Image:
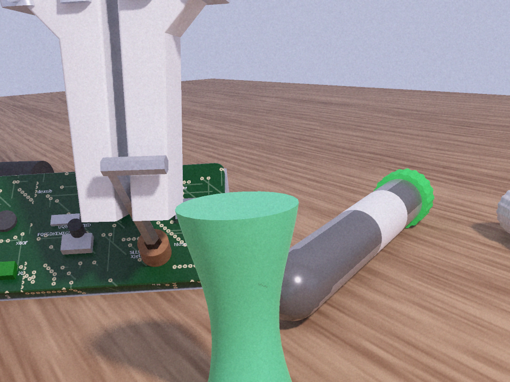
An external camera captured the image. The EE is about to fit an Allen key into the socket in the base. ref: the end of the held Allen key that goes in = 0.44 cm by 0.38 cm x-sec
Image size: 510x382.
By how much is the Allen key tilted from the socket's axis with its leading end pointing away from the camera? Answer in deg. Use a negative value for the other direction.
1
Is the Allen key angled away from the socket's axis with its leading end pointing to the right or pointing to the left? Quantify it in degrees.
Right, 6 degrees
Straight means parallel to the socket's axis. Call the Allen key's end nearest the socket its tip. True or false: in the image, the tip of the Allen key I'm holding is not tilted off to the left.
True
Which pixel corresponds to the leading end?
(151, 238)
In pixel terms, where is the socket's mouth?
(152, 242)
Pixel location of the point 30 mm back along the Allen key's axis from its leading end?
(120, 182)
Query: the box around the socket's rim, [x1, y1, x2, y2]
[144, 235, 161, 249]
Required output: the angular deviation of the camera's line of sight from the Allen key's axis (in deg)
31 degrees
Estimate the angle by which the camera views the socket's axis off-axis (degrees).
31 degrees
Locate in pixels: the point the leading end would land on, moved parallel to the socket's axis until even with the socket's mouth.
(152, 242)
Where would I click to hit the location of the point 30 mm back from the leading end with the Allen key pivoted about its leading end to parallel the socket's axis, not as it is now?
(132, 176)
